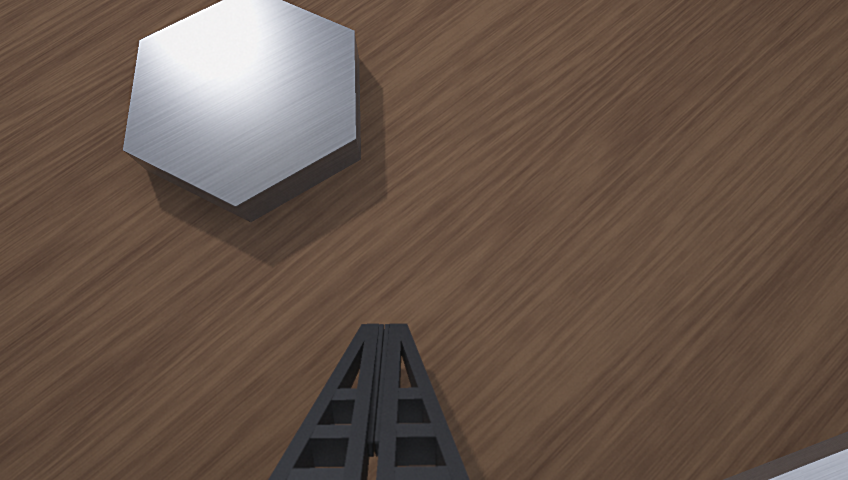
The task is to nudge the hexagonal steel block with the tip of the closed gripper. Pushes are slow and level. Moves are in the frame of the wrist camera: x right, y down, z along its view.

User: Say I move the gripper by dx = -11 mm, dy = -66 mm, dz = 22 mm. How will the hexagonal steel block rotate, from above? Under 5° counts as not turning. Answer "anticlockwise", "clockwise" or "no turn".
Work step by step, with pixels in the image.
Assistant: The push goes from (384, 330) to (354, 105).
In the image, it goes mostly up.
The center of mass is at (250, 100). Projected to the push's height, it's at (248, 96).
The push's line passes right of the center of mass.
Pushing up, right of the center of mass, turns it counterclockwise.
Answer: anticlockwise

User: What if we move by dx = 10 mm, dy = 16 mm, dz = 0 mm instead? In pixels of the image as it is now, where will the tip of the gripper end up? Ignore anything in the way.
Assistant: (420, 389)

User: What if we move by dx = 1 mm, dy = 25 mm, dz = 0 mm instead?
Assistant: (387, 423)

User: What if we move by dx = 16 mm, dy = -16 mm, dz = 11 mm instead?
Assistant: (443, 267)

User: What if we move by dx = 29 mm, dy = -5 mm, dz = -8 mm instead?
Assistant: (496, 316)

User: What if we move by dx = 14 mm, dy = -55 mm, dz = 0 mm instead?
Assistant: (437, 125)
